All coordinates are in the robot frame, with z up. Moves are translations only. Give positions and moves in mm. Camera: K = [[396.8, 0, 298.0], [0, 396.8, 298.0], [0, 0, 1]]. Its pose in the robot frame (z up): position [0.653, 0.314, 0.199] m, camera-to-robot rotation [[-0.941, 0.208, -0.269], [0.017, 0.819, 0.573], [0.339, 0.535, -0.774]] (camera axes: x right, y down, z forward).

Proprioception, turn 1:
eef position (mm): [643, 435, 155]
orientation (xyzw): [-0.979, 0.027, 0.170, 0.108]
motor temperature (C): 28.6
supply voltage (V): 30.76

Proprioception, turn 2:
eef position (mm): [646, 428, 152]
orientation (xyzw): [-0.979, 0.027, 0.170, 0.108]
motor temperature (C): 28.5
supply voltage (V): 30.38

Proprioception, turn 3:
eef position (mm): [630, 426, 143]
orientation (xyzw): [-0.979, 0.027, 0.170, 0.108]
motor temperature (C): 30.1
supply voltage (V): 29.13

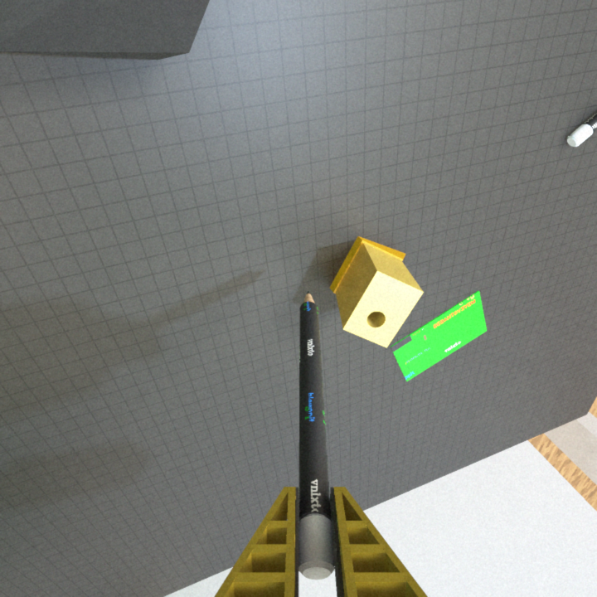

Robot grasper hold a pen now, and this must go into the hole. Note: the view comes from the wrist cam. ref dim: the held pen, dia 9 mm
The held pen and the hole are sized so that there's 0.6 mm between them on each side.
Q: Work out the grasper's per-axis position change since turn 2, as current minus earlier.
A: [-16, -2, -9]

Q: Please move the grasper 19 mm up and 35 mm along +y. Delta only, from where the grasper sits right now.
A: [0, 35, 19]
